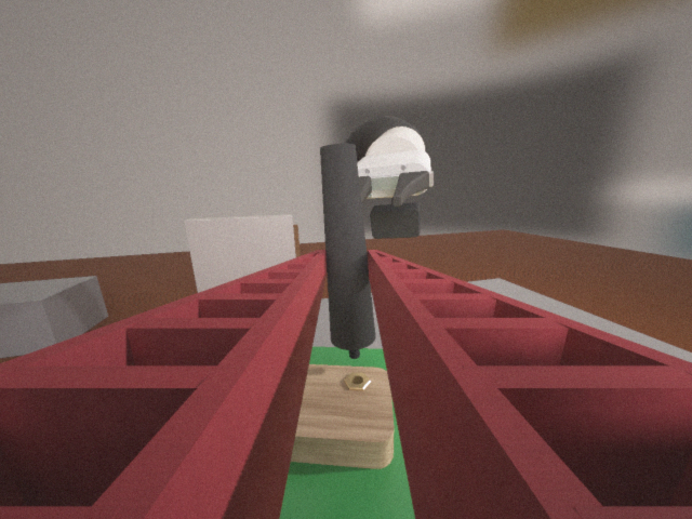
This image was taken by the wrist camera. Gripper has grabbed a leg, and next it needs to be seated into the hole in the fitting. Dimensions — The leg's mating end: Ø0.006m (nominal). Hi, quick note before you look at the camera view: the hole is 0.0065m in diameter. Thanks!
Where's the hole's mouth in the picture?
(357, 379)
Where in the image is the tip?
(354, 356)
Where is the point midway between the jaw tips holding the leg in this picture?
(347, 258)
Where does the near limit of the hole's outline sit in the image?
(357, 384)
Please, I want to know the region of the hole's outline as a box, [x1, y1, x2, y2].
[350, 375, 363, 384]
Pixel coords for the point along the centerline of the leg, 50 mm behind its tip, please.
(347, 267)
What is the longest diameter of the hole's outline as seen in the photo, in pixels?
13 px
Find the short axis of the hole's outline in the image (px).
9 px
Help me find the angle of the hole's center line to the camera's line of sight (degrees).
50.4°
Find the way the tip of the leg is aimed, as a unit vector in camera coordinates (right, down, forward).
[0.08, 0.96, 0.26]
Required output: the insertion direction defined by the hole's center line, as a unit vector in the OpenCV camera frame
[0.03, 0.97, 0.26]
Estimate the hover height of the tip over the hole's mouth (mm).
7.2 mm
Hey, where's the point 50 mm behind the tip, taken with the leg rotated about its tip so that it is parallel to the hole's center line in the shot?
(352, 267)
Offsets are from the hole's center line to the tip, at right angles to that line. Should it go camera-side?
Yes.
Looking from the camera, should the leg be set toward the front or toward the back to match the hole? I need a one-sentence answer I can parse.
It should be set toward the front.
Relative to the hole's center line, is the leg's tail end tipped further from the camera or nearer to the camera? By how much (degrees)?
Nearer, 0.3°
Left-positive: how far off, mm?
1.1 mm
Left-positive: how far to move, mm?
-1.1 mm
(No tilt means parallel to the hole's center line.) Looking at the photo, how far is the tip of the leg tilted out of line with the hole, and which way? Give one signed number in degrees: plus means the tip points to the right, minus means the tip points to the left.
2.9°
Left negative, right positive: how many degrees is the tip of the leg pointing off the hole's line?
2.9°
